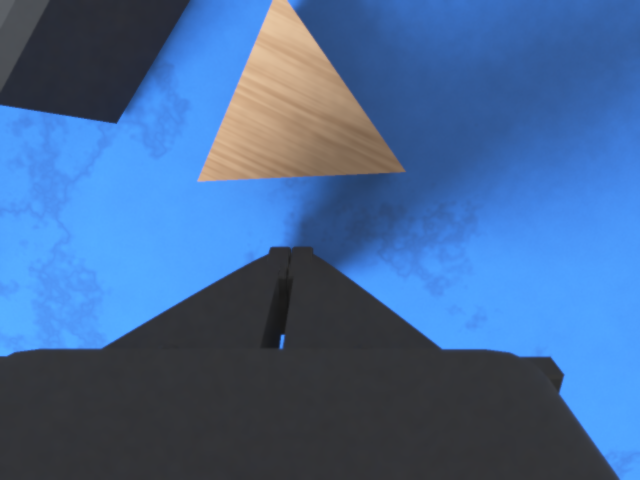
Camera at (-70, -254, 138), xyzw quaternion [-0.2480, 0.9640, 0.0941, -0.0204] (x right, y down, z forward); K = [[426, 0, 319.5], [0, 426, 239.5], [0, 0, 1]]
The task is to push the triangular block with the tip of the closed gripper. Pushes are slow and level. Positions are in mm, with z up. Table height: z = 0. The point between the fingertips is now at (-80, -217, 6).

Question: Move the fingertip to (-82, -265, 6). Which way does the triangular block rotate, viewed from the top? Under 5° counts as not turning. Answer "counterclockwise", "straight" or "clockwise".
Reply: counterclockwise

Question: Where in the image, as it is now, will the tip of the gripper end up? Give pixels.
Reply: (373, 142)
